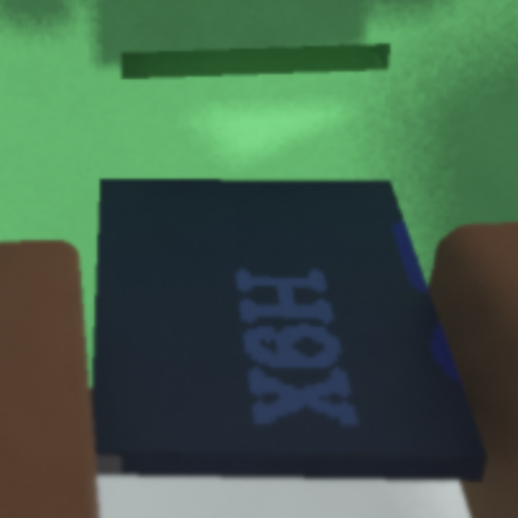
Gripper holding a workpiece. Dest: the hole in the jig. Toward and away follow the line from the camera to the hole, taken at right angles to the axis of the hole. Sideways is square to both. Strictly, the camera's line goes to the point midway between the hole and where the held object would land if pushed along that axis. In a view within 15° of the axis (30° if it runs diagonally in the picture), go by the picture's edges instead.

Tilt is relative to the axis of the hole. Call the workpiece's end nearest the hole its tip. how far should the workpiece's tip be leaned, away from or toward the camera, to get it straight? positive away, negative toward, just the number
+2°
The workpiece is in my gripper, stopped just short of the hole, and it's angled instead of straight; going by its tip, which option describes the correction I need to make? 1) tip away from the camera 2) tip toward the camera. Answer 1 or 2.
1
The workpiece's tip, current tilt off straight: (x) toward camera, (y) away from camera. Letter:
x
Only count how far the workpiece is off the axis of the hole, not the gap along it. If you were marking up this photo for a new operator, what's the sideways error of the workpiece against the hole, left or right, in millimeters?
Left, 4.9 mm
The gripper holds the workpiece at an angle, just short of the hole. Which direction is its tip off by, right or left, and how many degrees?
Right, 5 degrees
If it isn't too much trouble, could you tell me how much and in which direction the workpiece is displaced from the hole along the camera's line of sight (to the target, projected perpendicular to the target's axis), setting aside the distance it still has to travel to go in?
4.5 mm away from the camera
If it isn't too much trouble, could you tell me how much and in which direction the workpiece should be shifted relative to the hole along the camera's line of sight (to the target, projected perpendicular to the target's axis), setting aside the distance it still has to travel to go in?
4.5 mm toward the camera
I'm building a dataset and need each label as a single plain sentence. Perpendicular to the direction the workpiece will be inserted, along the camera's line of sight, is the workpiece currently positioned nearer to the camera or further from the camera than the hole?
It is positioned further from the camera.
